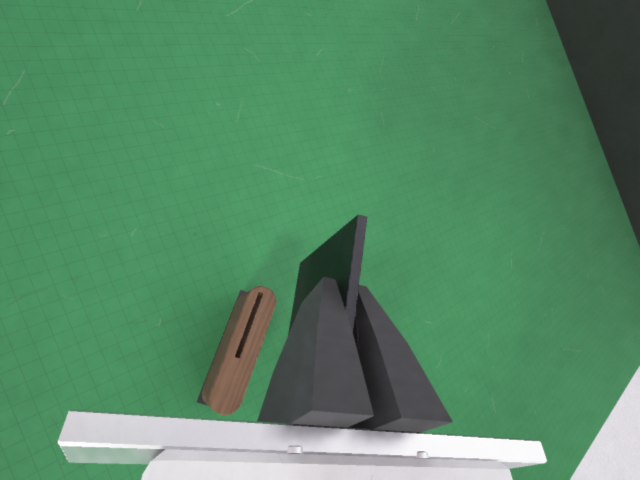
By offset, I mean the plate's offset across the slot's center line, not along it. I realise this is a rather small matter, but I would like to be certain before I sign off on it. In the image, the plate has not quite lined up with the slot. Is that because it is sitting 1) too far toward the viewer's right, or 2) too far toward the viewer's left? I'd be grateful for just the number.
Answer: 1
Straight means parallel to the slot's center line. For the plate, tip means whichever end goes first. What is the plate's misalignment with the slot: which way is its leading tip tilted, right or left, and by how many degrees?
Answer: Right, 9 degrees
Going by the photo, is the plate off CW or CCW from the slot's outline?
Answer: It's off 10° CCW.
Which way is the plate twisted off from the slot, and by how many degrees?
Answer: Counterclockwise, 10°
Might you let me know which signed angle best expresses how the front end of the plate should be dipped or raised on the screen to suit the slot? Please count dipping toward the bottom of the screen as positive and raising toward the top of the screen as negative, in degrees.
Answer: +4°
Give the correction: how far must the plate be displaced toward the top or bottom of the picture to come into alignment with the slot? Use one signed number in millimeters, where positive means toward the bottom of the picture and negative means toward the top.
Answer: +3.0 mm
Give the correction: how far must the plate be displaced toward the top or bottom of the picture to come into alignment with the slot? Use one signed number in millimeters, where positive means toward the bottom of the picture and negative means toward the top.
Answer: +3.0 mm
